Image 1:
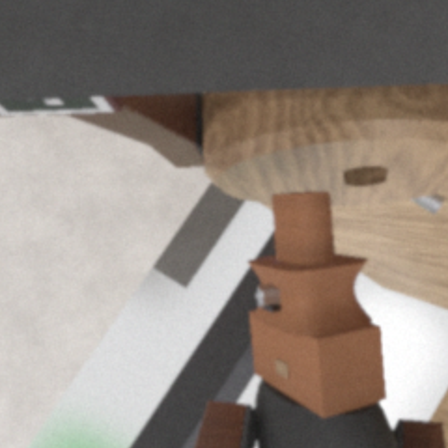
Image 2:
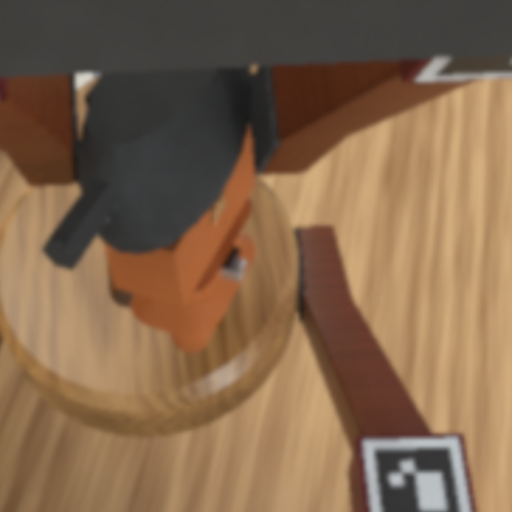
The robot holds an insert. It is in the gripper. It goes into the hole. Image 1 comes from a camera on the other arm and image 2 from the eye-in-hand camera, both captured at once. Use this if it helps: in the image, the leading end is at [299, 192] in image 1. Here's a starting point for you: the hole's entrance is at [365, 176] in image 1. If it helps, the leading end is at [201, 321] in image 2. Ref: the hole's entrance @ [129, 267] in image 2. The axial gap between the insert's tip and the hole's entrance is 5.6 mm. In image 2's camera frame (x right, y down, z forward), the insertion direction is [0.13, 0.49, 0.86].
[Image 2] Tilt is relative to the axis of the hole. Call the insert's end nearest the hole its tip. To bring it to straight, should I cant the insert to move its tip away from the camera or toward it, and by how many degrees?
Tip away from the camera, 14°
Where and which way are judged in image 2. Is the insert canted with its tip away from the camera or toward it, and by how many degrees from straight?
Tip toward the camera, 14°
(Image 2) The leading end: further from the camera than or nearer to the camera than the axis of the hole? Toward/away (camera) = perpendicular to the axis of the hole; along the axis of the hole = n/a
nearer
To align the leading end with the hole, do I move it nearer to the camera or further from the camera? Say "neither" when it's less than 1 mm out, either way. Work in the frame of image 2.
further
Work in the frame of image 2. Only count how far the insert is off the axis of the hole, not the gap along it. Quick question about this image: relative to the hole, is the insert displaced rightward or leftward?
It's displaced rightward.
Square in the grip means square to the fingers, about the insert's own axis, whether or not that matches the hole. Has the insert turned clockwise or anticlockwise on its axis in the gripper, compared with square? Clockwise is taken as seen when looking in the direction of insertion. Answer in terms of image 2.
clockwise
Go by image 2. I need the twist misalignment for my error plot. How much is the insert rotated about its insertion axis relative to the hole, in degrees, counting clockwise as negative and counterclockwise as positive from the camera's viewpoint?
-30°
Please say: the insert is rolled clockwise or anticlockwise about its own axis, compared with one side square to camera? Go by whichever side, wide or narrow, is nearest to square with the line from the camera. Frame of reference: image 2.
clockwise
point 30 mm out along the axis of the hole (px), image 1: [377, 336]
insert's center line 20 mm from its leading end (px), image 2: [188, 239]
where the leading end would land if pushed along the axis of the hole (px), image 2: [203, 334]
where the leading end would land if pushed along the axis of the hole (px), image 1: [298, 160]
